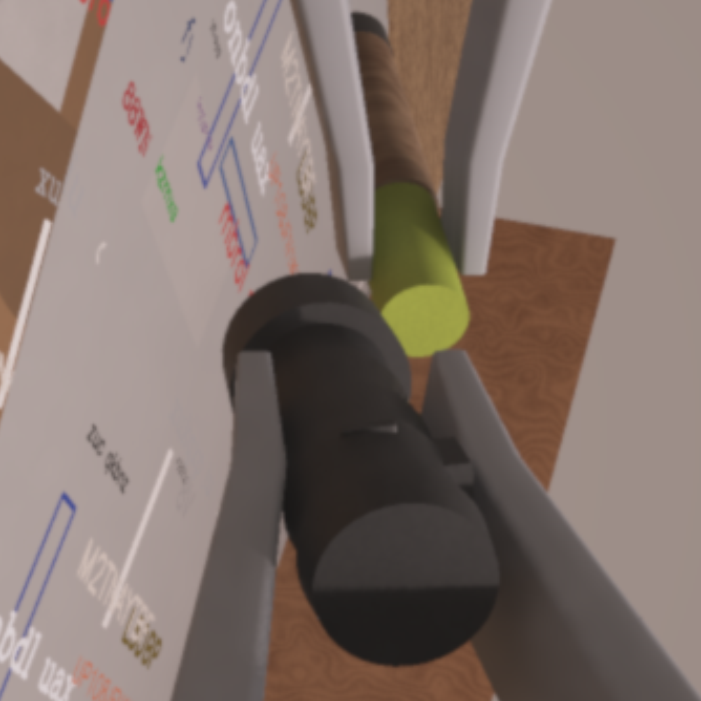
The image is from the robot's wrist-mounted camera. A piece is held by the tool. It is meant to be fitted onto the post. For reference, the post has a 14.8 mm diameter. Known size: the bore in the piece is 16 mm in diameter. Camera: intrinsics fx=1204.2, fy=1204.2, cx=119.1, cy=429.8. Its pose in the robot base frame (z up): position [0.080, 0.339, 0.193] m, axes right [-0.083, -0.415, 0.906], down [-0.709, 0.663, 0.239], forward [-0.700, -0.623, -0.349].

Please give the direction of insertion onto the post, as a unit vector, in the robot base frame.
[-0.05, -0.92, -0.39]
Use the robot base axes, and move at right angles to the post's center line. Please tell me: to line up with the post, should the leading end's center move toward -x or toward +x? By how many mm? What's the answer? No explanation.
-x, 7.7 mm
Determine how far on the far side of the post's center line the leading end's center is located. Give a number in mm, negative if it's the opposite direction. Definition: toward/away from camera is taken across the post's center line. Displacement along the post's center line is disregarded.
-11.9
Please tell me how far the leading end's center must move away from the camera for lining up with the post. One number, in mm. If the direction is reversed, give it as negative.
11.9
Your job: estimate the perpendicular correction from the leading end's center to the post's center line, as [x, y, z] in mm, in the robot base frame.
[-7.7, -7.9, 19.6]
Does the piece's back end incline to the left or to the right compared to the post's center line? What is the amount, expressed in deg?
Right, 7 deg
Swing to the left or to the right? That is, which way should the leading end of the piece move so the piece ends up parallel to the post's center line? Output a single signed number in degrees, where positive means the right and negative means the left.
7
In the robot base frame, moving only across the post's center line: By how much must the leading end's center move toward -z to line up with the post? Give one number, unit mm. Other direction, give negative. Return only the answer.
-19.6
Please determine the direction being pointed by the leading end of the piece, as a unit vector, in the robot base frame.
[-0.39, -0.83, -0.41]
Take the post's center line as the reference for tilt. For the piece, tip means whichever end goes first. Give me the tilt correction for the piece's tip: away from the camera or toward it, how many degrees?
Toward the camera, 19°
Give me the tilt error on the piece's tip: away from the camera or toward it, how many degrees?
Away from the camera, 19°
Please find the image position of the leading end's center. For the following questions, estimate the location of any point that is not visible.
(304, 352)
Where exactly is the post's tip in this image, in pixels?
(423, 321)
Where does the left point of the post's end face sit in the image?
(378, 330)
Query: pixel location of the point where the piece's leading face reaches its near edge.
(284, 275)
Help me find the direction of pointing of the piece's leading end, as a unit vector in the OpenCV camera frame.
[0.01, -0.37, 0.93]
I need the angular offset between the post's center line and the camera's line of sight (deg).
38 deg
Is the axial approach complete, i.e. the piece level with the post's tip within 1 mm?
No
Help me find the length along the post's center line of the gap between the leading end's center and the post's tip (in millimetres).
16.7 mm
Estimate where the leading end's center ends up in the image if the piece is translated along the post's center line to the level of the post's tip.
(296, 289)
